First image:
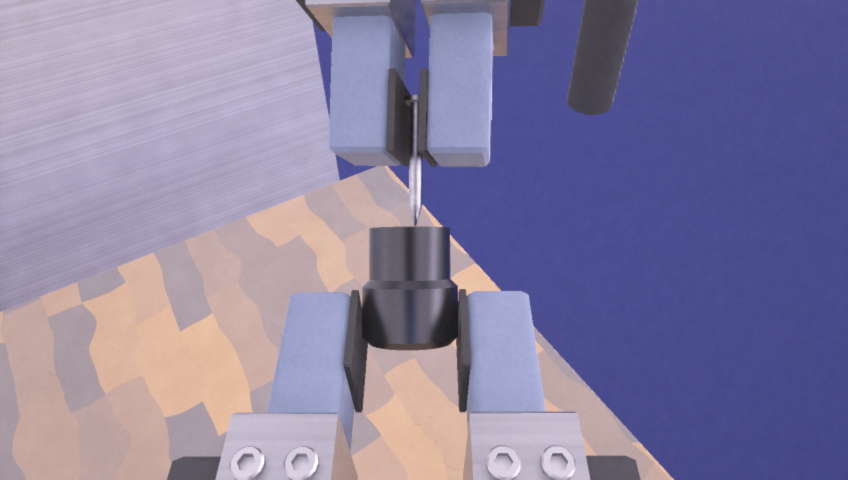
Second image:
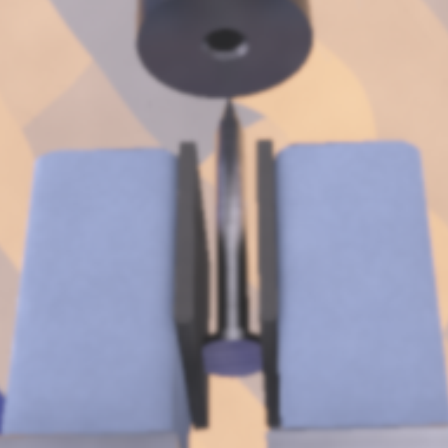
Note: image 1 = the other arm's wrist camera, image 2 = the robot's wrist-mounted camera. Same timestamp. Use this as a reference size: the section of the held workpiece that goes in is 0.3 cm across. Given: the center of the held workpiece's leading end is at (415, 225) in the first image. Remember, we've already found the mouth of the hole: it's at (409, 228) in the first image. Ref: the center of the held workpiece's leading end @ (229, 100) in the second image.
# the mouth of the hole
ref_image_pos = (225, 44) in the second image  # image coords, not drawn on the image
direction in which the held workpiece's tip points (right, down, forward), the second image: [-0.02, -0.73, 0.68]
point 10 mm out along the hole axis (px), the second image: (229, 128)
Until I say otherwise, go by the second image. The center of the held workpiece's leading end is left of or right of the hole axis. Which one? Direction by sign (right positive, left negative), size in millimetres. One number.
0
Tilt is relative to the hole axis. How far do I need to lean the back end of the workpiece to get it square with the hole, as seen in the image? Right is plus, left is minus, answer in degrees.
2°
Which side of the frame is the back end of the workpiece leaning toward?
Left
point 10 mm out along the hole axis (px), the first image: (409, 180)
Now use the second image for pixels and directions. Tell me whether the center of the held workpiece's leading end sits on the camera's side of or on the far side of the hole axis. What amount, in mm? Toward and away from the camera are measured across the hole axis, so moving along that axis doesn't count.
far side, 8 mm
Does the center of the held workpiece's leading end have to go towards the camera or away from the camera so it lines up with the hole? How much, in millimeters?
towards, 8 mm
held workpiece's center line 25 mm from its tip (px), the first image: (416, 113)
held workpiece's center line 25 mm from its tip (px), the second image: (232, 323)
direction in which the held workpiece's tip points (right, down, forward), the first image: [-0.01, 1.00, 0.01]
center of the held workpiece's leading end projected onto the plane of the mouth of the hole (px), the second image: (229, 93)
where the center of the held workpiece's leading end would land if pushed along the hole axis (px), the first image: (415, 229)
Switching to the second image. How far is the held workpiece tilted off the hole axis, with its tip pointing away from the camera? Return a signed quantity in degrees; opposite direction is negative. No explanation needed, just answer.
2
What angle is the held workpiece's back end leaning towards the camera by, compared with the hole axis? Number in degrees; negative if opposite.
2
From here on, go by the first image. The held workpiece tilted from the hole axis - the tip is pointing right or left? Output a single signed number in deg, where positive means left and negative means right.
1
